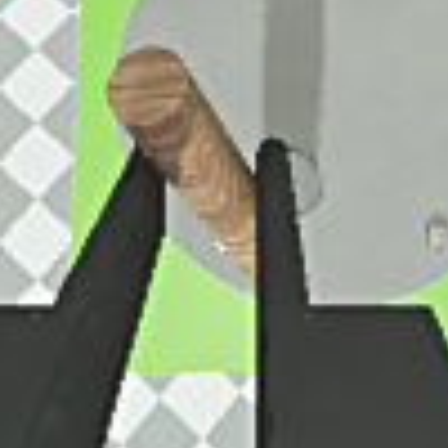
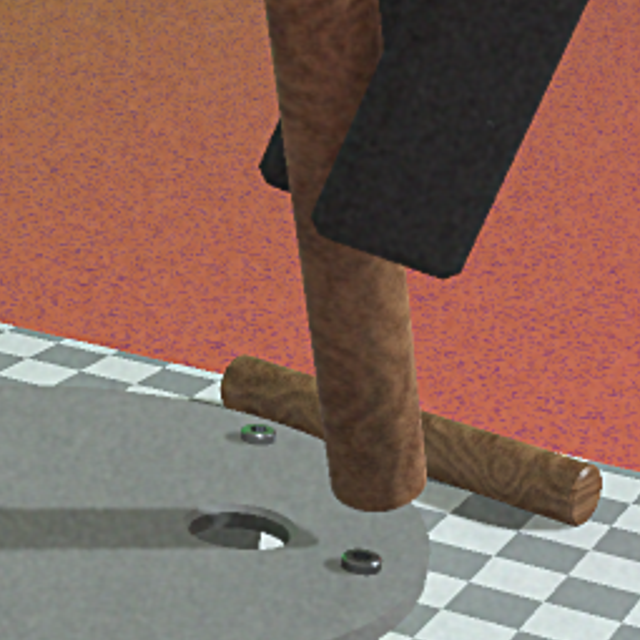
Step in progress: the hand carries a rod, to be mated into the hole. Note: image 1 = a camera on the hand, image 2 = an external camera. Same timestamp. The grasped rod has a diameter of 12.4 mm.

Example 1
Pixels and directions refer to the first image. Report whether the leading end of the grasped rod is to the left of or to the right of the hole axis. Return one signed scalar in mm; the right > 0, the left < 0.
-3.4

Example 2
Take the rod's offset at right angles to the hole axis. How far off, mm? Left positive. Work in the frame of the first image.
3.4 mm

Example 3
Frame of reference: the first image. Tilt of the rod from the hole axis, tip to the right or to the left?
right

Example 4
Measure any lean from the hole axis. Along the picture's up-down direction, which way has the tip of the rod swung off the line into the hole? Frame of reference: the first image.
Downward

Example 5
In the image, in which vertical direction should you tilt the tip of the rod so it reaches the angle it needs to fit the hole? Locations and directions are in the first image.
Up

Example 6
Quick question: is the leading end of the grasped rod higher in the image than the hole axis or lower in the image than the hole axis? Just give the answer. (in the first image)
lower

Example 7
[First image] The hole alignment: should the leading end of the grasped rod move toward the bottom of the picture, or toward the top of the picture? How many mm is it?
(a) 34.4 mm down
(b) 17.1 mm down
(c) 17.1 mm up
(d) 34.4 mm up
c

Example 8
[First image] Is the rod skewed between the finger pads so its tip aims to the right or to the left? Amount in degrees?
14° right
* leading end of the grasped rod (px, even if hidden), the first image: (276, 265)
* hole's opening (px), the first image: (290, 182)
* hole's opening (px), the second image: (239, 526)
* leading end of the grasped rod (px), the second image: (378, 484)
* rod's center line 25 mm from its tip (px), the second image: (360, 331)
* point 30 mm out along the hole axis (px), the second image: (259, 307)
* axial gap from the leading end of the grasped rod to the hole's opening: 7.0 mm
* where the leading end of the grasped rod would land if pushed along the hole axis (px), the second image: (373, 533)
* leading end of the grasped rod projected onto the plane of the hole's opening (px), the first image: (275, 265)

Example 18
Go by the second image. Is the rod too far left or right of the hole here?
right

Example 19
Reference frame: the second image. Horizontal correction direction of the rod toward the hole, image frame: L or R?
L

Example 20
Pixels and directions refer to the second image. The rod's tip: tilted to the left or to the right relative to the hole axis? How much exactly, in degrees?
11° right

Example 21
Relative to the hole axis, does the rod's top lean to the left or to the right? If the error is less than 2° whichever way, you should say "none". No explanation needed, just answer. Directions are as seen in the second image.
left
